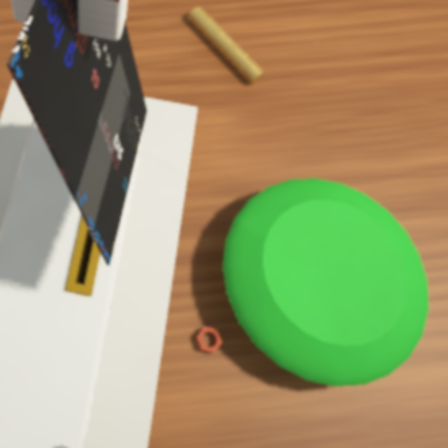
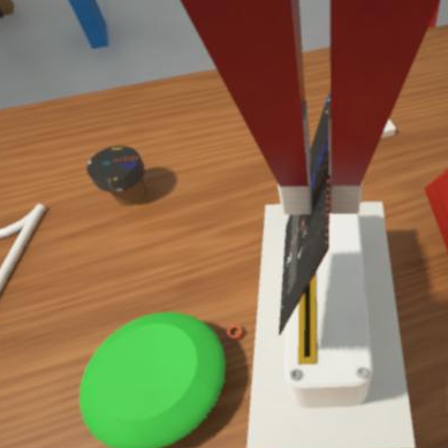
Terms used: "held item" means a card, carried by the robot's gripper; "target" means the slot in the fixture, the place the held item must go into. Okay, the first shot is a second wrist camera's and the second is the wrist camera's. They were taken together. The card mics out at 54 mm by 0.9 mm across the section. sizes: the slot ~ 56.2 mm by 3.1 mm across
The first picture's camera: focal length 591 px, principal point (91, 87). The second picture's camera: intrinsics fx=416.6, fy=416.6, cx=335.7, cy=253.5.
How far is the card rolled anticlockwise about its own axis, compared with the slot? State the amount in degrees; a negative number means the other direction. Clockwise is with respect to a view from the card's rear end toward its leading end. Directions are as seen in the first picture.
-1
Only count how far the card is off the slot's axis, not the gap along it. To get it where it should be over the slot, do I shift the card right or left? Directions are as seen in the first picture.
left
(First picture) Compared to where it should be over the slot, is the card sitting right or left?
right
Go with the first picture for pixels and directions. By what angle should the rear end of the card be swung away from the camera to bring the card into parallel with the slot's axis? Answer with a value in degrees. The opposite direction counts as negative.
-11
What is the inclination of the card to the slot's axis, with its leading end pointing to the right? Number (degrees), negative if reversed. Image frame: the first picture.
13
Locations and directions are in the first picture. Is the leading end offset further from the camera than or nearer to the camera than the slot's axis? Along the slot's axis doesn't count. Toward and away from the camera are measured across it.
nearer
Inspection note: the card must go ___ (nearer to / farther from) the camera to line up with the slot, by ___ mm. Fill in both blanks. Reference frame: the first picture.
Farther from, 1.1 mm
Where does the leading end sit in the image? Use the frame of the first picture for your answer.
(129, 182)
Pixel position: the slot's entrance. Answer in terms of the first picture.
(97, 202)
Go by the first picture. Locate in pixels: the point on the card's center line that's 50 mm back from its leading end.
(93, 77)
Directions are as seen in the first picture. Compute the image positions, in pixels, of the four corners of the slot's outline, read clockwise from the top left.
(109, 128), (117, 130), (84, 285), (75, 283)
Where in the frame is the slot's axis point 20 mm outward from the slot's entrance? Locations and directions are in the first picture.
(97, 183)
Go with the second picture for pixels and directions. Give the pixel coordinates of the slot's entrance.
(307, 304)
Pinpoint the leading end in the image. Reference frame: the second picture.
(283, 277)
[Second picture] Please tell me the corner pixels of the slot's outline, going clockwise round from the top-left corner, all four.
(304, 259), (310, 259), (310, 357), (304, 357)
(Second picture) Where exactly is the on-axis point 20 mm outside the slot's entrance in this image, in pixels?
(305, 284)
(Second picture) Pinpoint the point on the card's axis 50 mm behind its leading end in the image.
(304, 224)
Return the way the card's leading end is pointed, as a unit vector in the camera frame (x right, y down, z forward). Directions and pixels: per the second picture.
[-0.26, 0.42, 0.87]
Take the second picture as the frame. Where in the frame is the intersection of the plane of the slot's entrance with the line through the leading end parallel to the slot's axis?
(288, 305)
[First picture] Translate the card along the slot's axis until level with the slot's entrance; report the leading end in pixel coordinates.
(125, 207)
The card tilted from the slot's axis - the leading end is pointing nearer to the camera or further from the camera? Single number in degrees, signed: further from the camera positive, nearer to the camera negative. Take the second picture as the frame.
11
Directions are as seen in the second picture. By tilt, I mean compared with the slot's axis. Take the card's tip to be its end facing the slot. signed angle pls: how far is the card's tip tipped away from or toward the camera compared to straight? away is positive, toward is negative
+11°
